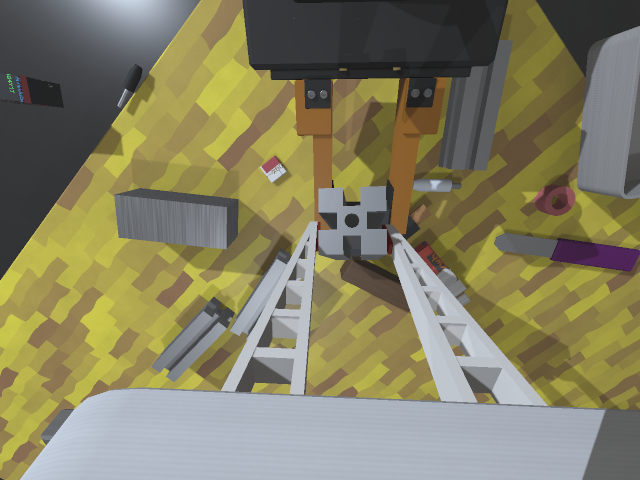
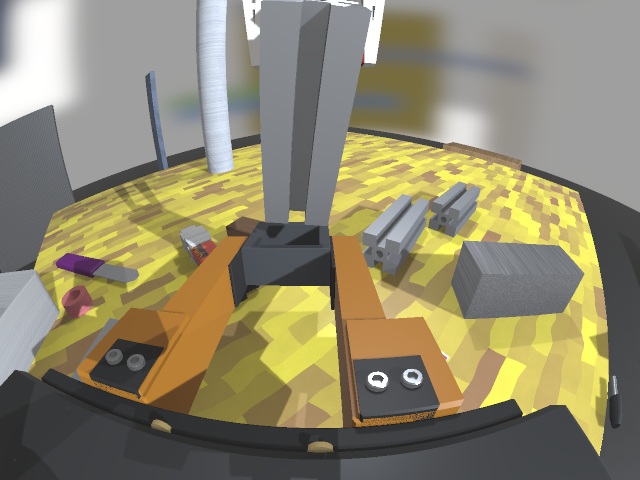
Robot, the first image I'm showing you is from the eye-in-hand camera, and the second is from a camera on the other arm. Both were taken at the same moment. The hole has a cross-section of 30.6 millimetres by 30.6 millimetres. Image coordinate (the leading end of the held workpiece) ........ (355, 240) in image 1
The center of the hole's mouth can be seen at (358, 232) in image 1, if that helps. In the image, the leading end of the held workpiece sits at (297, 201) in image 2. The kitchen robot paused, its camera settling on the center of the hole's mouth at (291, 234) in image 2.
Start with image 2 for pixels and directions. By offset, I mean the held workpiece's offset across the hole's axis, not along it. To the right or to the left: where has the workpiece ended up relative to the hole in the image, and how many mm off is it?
To the right, 4.0 mm
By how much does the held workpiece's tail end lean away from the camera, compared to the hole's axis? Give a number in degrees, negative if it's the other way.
-33
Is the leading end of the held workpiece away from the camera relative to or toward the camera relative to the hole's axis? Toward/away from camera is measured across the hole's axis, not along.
toward
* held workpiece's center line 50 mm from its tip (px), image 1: (354, 232)
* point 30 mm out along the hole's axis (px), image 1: (362, 251)
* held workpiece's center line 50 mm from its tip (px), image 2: (304, 114)
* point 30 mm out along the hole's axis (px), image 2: (289, 179)
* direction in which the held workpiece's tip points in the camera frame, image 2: [-0.11, 0.58, 0.81]
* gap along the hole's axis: 19.2 mm
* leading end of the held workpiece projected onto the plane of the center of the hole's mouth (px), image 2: (298, 236)
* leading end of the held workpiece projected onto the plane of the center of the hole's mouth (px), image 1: (353, 229)
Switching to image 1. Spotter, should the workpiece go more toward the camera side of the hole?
No
